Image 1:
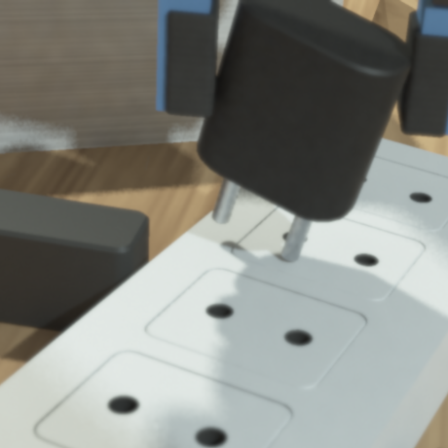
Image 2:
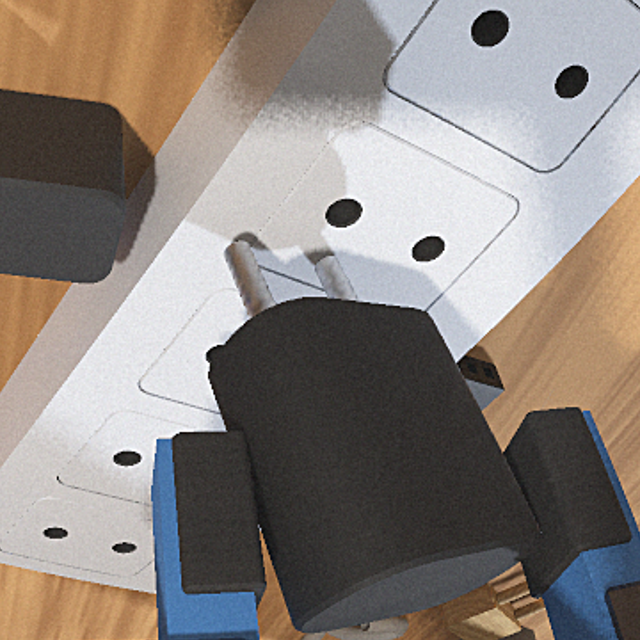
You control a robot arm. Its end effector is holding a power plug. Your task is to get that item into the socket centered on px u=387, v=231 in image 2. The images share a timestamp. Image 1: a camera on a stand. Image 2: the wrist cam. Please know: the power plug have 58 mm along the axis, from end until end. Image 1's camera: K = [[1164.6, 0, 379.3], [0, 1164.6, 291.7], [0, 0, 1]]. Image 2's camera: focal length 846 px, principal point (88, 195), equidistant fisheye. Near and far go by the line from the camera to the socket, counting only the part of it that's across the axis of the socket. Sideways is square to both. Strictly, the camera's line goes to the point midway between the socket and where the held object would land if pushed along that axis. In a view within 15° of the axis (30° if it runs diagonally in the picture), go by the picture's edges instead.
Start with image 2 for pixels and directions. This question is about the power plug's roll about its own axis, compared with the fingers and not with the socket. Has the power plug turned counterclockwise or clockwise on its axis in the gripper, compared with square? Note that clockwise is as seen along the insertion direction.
Clockwise
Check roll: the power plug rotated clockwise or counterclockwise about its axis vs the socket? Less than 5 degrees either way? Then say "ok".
ok
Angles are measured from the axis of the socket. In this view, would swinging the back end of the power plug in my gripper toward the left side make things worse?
No
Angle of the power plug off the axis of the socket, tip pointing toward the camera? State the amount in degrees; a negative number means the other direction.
11
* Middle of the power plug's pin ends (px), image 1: (254, 238)
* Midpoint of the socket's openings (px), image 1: (330, 248)
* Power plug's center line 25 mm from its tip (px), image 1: (284, 152)
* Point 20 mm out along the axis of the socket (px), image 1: (338, 174)
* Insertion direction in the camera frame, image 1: [-0.12, 0.84, 0.53]
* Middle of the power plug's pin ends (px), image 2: (282, 255)
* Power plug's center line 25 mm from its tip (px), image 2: (340, 383)
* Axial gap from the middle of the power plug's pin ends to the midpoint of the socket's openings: 2.8 mm
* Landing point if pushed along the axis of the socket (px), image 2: (279, 244)
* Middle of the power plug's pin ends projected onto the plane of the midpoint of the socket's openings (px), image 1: (253, 248)
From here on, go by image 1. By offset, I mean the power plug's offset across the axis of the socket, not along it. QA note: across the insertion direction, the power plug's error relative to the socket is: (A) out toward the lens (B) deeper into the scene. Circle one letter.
A
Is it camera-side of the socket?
Yes.
